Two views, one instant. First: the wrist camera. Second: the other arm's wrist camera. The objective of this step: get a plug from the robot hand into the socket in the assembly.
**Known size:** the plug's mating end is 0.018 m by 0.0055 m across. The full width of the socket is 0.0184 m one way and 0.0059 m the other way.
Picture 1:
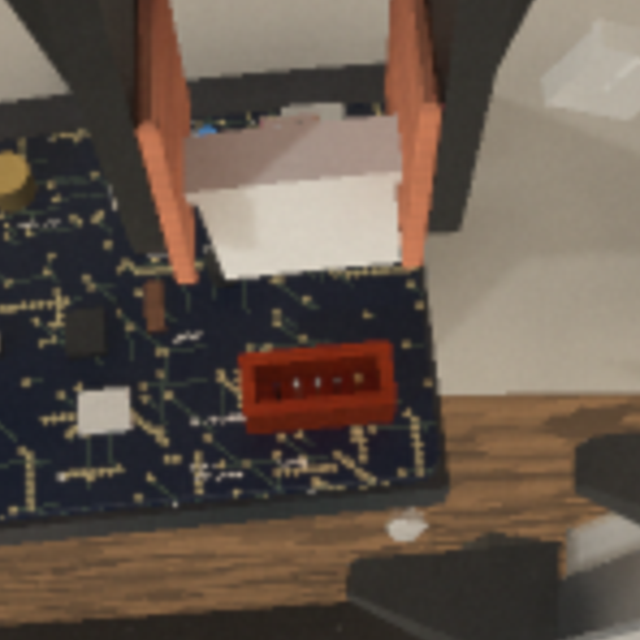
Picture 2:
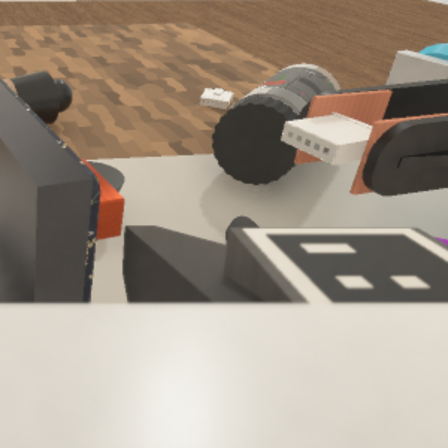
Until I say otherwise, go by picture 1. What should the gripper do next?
Swing the plug's tail end 4° right, pivoting on its leading end. Move the plug 0.006 m farther from the camera. Then guide it straight in.

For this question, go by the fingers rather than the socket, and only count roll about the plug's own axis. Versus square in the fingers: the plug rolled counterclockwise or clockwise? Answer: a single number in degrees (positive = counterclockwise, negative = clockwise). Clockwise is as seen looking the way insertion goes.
0
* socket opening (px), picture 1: (317, 378)
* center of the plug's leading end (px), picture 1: (311, 247)
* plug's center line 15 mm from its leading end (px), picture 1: (297, 180)
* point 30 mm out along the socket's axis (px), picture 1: (313, 301)
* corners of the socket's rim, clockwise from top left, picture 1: (252, 365), (377, 354), (381, 391), (255, 403)
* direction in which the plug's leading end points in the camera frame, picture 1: [0.06, 0.19, 0.98]
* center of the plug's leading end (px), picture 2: (307, 142)
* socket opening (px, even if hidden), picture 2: (101, 195)
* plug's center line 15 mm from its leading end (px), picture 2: (347, 136)
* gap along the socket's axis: 0.060 m
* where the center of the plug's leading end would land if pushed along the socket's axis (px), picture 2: (102, 171)
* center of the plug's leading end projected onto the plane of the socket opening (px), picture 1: (319, 418)

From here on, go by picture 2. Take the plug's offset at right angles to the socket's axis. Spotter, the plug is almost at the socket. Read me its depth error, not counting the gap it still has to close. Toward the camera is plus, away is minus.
+3 mm

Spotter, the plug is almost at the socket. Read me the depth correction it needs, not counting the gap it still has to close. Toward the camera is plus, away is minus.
-3 mm
